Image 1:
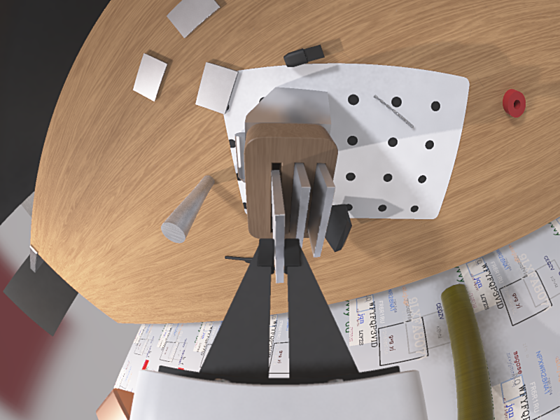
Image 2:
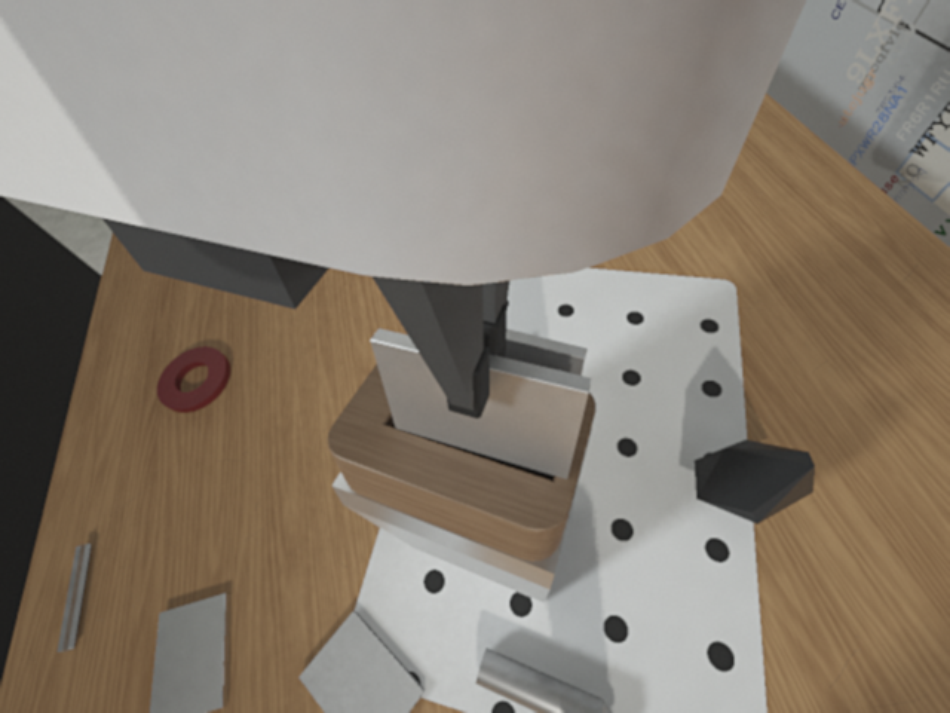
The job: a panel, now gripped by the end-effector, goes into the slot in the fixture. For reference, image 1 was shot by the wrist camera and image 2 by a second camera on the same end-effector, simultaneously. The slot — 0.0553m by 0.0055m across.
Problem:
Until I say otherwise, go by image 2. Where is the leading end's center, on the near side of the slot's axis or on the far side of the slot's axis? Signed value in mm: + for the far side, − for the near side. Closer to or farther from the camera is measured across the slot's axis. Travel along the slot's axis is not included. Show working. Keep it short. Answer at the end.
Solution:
Image 2: leading end at (479, 446), slot at (467, 443)
Image 1: leading end at (275, 206), slot at (275, 201)
Let g be the gap along the axis, d the offset away from image 2's camera, and s the offset to the right in image 2
s ≈ 3.6 mm
In image 2 it looks -1.3 mm out along the axis: 0.53 g + 0.85 d - 0.02 s = -1.3
In image 1 it looks 3.2 mm out along the axis: 0.61 g - 0.27 d + 0.75 s = 3.2
Solving: g = 0.1 mm, d = -1.5 mm
Final answer: -1.5
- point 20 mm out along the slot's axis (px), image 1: (277, 223)
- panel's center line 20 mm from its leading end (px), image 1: (277, 228)
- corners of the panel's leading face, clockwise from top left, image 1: (271, 170), (279, 169), (279, 236), (273, 236)
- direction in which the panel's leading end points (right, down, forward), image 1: [-0.07, -0.63, 0.77]
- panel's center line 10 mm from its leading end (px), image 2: (478, 428)
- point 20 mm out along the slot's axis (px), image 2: (464, 404)
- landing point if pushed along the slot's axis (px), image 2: (479, 446)
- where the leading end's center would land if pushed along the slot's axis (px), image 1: (275, 206)
